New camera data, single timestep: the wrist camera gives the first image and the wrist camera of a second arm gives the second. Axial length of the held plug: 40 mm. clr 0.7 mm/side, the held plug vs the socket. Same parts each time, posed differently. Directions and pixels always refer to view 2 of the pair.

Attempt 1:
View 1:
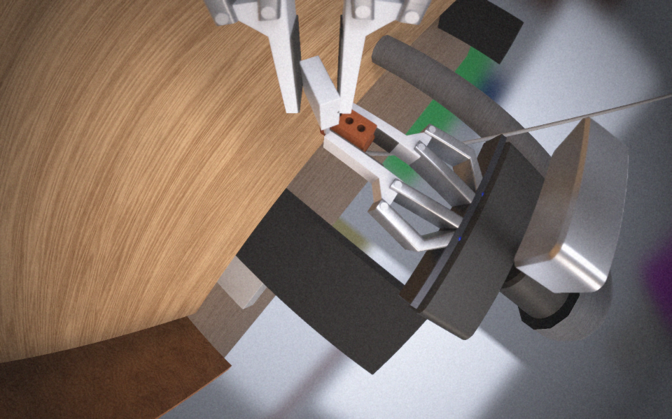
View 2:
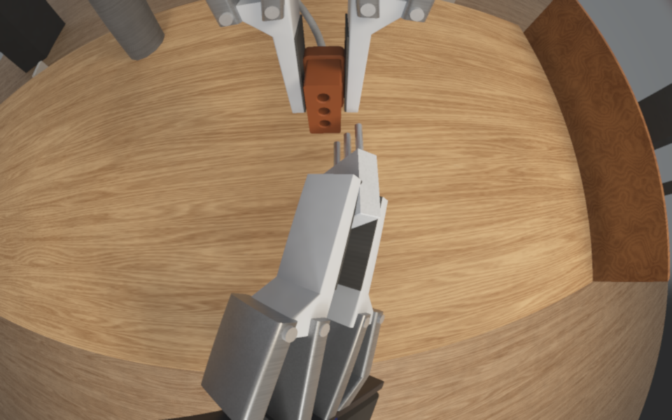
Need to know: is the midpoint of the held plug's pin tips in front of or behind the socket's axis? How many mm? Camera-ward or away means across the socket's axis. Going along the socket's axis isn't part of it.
12.4 mm behind

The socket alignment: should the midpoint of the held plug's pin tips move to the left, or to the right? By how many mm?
9.7 mm left

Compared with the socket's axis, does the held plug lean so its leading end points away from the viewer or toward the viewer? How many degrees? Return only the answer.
0.3° toward

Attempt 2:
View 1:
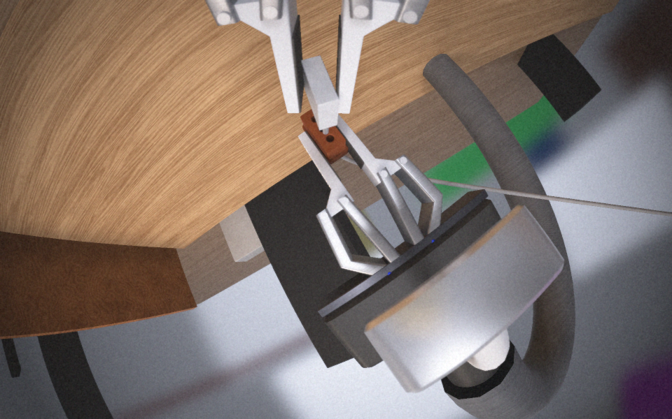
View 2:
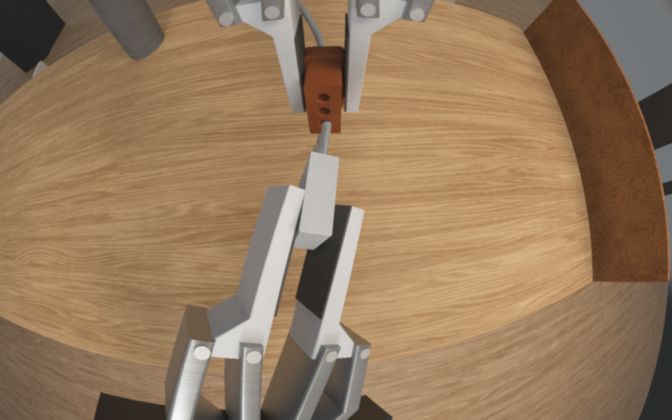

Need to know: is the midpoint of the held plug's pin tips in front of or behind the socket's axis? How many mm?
0.3 mm behind

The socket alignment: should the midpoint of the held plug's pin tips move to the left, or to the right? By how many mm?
0.6 mm right

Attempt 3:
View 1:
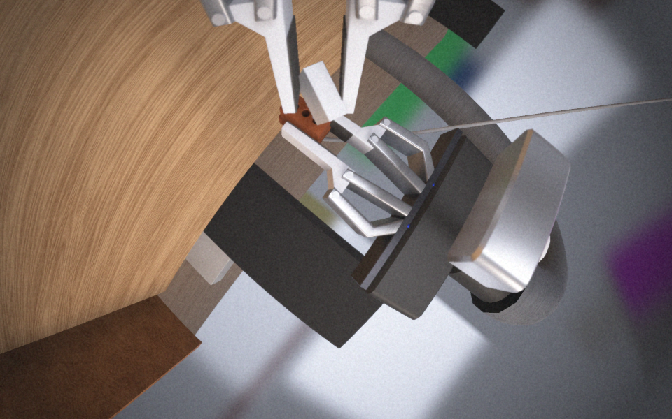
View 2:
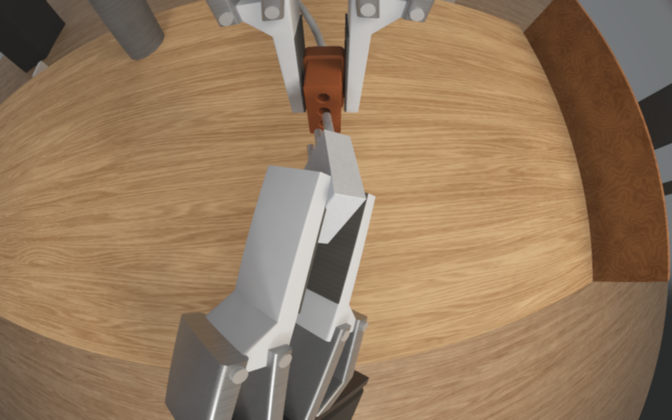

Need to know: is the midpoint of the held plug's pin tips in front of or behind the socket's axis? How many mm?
0.2 mm behind

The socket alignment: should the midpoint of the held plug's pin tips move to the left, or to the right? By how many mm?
2.0 mm right

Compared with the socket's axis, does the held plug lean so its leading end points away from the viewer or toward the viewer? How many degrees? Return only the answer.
14.8° away
